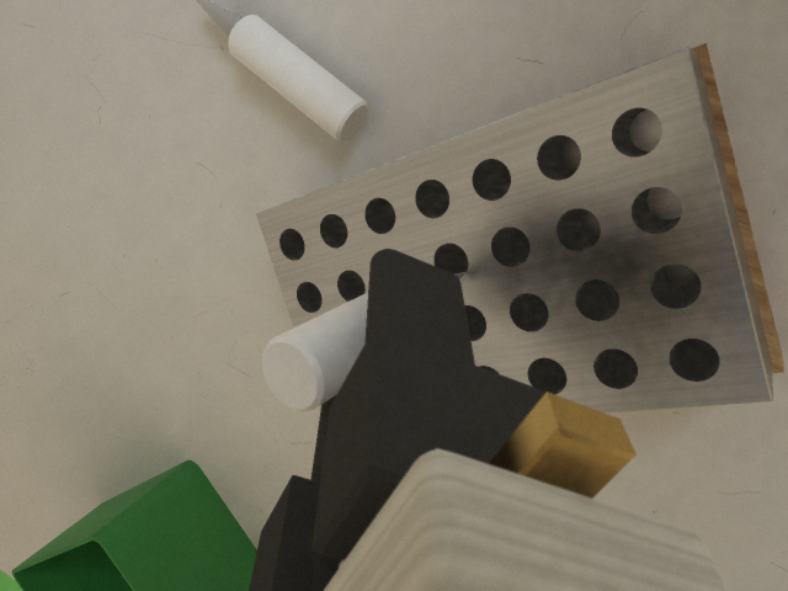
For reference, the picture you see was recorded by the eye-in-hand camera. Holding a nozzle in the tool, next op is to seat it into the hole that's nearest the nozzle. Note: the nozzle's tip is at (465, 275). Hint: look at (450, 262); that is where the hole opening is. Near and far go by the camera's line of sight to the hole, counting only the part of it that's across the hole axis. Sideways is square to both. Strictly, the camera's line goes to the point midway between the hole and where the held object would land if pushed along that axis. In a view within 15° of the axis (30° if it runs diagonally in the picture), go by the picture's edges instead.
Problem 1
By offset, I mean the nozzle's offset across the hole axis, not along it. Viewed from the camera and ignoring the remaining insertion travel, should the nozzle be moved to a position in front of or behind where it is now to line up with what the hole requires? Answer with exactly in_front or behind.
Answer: behind

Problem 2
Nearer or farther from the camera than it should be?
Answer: nearer

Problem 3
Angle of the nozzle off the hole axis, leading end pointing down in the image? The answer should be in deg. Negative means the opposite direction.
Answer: -1

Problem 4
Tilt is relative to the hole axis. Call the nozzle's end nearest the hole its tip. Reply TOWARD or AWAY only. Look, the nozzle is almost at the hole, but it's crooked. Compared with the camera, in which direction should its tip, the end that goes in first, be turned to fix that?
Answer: AWAY

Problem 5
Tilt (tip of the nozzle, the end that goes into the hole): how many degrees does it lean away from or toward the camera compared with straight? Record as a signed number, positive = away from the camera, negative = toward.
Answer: -3°

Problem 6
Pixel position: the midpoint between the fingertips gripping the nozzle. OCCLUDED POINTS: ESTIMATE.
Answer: (393, 312)

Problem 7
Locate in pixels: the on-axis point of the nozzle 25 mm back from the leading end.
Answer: (423, 299)

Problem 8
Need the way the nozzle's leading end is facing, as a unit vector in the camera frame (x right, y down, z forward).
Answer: [0.55, -0.28, 0.79]

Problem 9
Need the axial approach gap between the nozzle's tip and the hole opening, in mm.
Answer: 1.5

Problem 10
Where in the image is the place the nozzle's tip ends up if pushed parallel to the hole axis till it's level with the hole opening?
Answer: (467, 274)
